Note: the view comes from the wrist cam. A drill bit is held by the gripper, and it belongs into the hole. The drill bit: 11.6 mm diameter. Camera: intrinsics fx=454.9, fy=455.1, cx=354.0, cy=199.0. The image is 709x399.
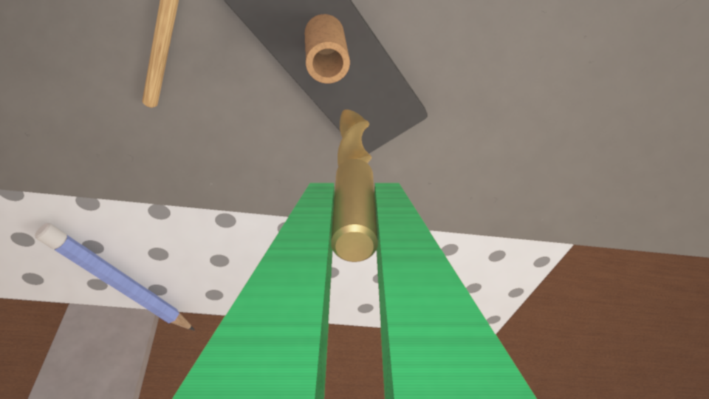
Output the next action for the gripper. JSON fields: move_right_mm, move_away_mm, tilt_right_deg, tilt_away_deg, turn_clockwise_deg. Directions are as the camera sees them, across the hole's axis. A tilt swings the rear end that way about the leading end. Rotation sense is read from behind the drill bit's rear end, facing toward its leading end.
{"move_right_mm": -6.9, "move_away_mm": -21.2, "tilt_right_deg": 4, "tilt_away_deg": 11, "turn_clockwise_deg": 0}
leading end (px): (354, 118)
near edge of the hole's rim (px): (325, 48)
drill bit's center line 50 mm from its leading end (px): (354, 180)
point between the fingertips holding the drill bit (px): (354, 197)
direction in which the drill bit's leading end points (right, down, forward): [0.00, -0.53, 0.85]
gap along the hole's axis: 8 mm
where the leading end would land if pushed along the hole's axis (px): (352, 108)
